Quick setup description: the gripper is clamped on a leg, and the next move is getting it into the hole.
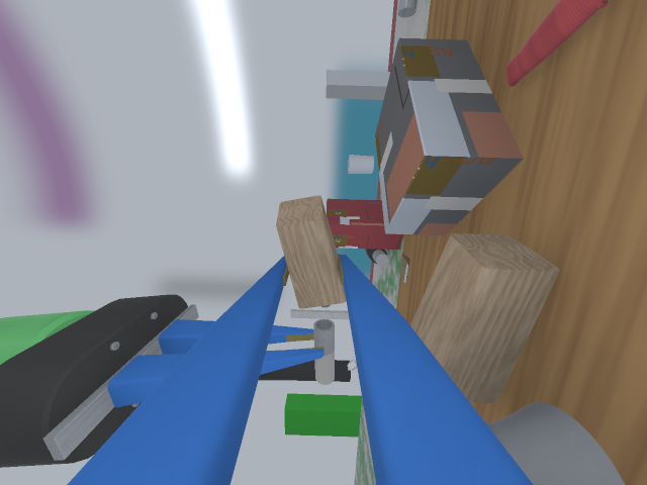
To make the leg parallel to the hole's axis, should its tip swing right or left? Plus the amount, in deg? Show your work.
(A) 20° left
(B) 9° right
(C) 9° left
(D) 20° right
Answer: Tip at [325, 301]
50 mm back along its center line: [311, 249]
If it were straight, that would be at [324, 230]
The difference has a component of 13.0 px left
At about 1.7 px/mm, that's 13.0 / 1.7 = 7.6 mm
Its rear end leans asin(7.6 / 50) = 9° that way, so its tip points right
=> C

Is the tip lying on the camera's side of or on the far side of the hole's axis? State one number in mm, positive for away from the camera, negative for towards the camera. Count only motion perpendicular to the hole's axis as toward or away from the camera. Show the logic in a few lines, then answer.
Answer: Tip at [325, 301], hole at [324, 324]
Gap along the axis ≈ 14.8 mm
Pushed straight in, it lands at [326, 320]
Its miss has a component of 3.8 px away from the camera
Scale that way ≈ 0.84 px/mm
Offset = 3.8 / 0.84 = 4.5 mm
=> +4.5

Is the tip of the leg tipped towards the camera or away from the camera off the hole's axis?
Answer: Away
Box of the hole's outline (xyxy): [316, 320, 331, 329]
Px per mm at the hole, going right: 1.5
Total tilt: 29°
